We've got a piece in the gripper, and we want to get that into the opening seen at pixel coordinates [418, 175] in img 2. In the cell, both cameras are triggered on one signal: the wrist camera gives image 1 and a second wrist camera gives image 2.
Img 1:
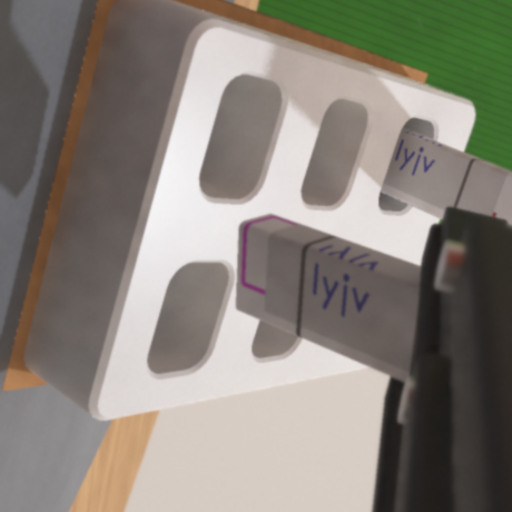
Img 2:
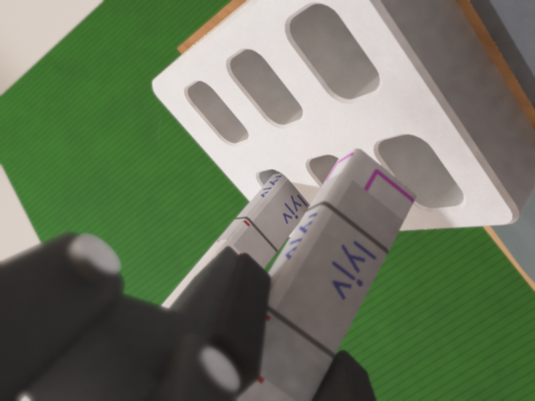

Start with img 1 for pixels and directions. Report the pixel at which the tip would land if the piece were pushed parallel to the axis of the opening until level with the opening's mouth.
[173, 218]

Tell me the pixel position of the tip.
[253, 261]

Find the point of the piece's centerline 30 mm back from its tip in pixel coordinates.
[397, 317]

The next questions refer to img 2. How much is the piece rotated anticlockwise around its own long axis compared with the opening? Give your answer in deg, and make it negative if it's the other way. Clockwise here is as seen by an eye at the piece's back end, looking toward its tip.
13

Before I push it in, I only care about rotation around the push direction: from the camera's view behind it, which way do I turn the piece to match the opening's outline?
Clockwise

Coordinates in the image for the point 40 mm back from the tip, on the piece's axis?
[280, 348]

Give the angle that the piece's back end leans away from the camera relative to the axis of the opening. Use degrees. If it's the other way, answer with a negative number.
3

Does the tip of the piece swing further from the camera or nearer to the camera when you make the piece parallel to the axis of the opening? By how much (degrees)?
Further, 3°

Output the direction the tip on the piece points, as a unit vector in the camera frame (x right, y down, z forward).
[0.51, -0.76, 0.40]

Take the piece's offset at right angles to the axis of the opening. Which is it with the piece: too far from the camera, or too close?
Too close to the camera, 19 mm.

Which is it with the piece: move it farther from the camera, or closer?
Move it farther from the camera, 19 mm.

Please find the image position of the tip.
[377, 176]

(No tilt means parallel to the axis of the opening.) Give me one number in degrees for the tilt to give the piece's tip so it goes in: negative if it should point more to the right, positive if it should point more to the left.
-5°

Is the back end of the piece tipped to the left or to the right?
right

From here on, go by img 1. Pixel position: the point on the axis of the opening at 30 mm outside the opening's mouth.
[368, 197]

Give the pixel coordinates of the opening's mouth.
[244, 140]

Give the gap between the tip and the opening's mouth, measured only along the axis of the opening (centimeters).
2.0 cm

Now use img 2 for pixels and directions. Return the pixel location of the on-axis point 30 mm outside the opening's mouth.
[358, 265]

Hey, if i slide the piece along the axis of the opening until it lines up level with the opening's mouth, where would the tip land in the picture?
[421, 115]

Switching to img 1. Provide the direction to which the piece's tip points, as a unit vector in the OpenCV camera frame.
[-0.84, -0.30, 0.46]
